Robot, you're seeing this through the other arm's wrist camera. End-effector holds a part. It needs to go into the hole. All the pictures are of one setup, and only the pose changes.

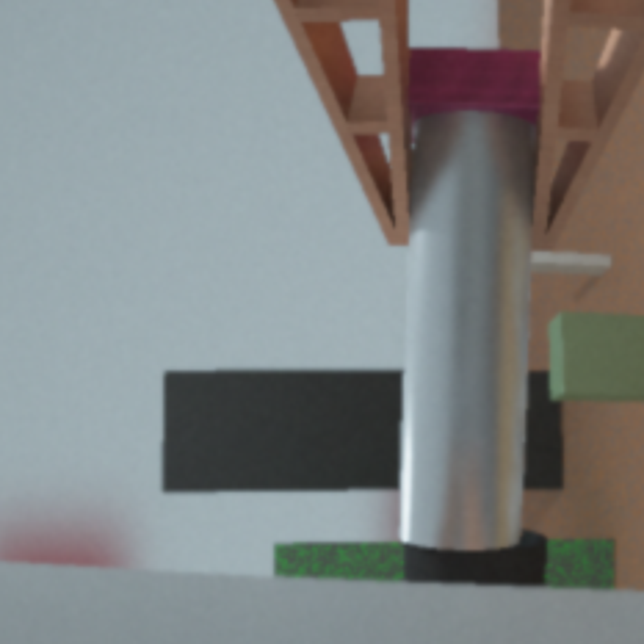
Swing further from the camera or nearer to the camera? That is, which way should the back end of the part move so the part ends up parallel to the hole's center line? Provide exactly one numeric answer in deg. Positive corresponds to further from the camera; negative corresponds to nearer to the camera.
0
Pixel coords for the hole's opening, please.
(476, 535)
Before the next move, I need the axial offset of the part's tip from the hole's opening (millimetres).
0.2

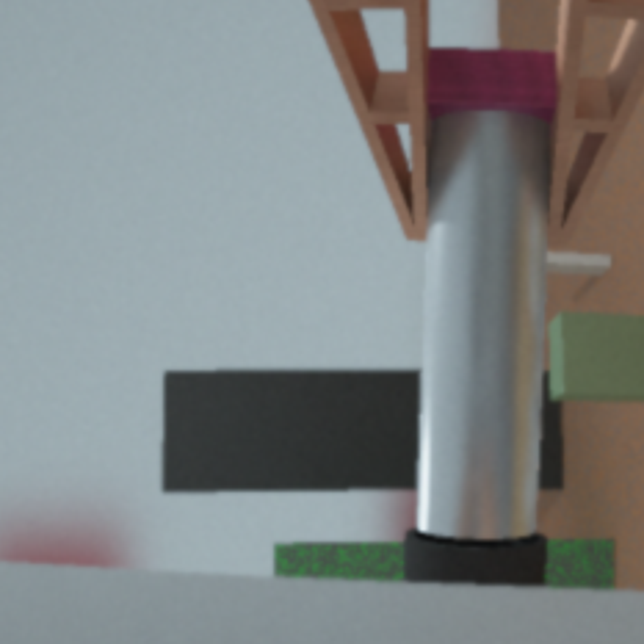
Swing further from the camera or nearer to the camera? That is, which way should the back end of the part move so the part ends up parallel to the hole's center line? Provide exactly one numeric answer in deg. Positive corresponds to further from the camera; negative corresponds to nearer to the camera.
0
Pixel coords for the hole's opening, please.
(476, 535)
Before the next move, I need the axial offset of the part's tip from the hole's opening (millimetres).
1.6
